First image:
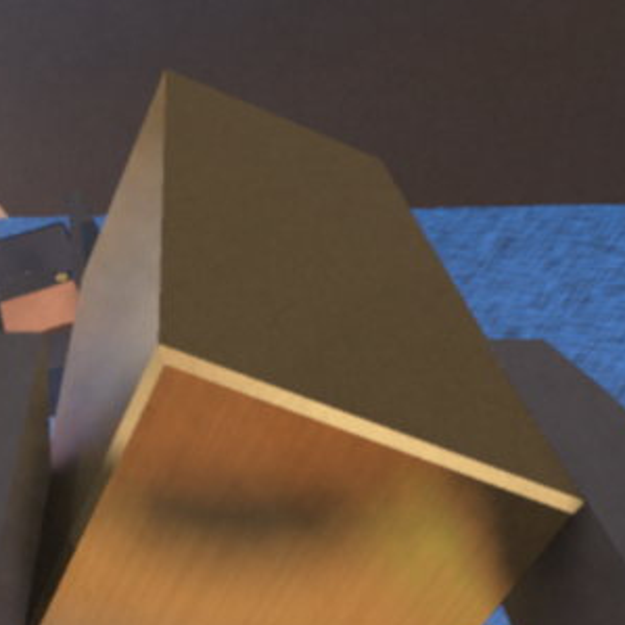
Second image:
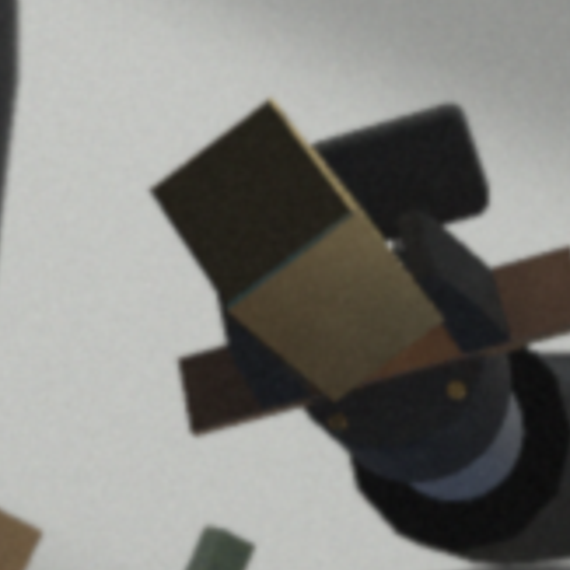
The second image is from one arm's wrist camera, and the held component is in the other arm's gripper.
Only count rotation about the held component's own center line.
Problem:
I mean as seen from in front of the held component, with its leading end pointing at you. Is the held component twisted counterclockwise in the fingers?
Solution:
Yes
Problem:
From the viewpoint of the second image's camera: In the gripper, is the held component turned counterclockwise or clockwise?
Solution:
Counterclockwise
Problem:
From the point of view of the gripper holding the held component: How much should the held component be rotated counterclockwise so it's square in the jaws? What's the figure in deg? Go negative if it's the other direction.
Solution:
21
